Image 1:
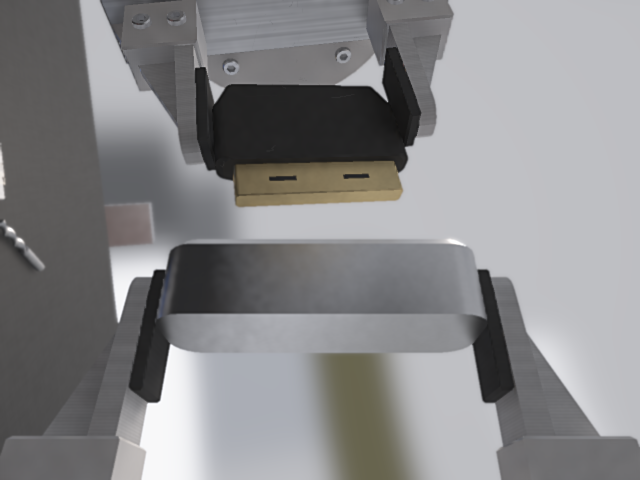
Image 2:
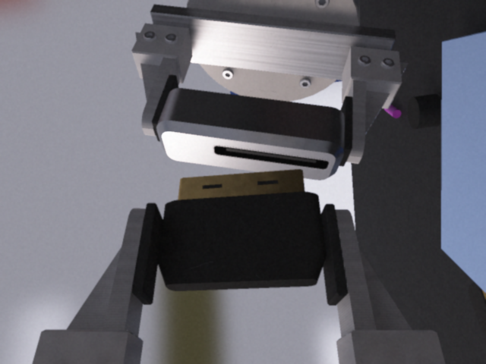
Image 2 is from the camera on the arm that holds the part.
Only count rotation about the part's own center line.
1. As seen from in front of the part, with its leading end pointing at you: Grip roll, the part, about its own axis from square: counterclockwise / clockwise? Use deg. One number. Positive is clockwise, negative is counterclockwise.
8
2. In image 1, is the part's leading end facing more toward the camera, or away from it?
toward
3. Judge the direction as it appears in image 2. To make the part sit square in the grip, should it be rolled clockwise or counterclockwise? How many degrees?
clockwise, 8°
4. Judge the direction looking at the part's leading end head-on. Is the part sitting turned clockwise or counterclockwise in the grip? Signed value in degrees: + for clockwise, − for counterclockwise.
8
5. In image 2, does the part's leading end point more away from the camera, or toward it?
away
